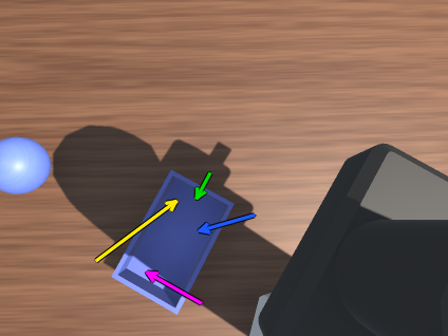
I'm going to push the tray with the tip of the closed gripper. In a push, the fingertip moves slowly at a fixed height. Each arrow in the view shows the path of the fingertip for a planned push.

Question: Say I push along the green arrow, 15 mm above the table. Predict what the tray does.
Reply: It slides along with almost no turn.
